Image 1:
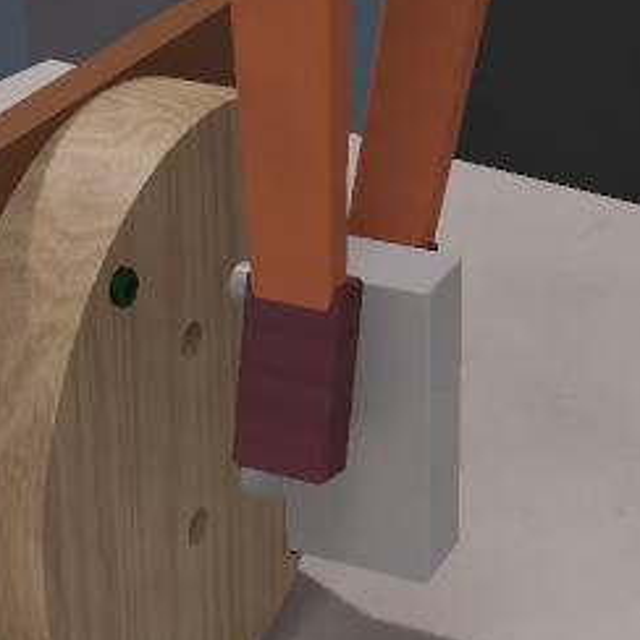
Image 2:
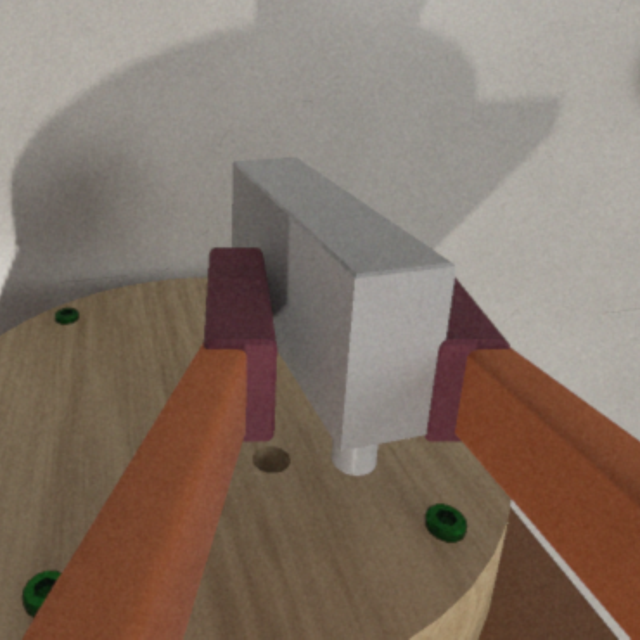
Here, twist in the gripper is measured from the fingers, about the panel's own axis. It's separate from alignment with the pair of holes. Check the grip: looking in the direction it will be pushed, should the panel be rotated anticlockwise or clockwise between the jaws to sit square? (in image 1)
It should be rotated clockwise between the jaws.
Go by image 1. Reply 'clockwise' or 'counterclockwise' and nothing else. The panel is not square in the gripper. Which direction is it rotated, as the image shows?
counterclockwise
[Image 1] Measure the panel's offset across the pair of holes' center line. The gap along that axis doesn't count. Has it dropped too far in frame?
No
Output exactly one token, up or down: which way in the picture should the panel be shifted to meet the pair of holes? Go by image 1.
down
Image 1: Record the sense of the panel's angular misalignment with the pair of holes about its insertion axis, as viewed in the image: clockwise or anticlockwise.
anticlockwise
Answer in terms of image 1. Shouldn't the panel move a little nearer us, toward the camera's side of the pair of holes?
No
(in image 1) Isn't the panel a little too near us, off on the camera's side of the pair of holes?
Yes
